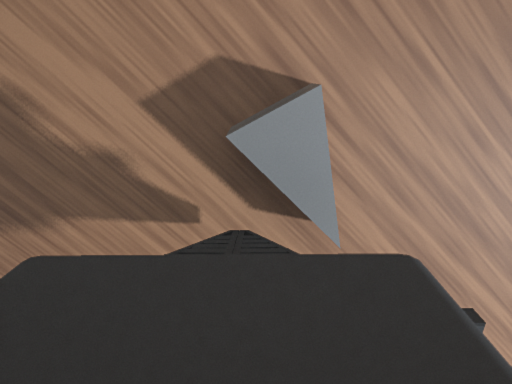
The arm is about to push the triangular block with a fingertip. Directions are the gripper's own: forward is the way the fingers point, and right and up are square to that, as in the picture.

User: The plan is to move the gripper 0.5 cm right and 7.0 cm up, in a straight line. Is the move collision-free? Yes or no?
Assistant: No

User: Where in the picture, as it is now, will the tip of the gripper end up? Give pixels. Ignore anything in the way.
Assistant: [247, 57]

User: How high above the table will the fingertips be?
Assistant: 1.3 cm
